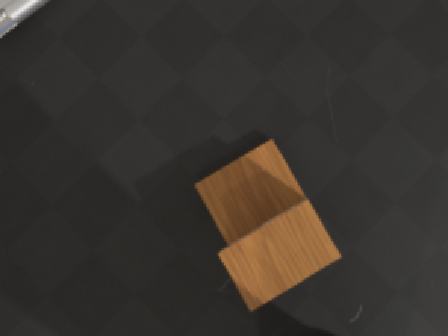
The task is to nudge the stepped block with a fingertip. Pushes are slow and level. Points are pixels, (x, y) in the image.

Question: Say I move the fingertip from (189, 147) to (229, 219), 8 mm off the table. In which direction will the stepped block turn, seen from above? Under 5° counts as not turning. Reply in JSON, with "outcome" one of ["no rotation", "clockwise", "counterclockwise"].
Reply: {"outcome": "counterclockwise"}
